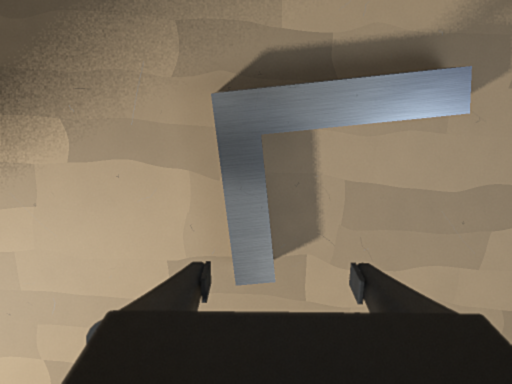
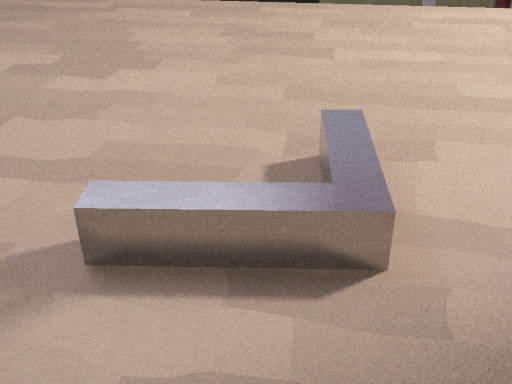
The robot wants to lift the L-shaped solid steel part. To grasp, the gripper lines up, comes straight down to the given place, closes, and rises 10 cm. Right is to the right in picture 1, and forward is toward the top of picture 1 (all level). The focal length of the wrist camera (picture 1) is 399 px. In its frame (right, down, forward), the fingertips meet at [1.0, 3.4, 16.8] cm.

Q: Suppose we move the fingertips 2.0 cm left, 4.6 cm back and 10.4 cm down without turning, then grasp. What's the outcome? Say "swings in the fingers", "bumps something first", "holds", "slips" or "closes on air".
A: swings in the fingers
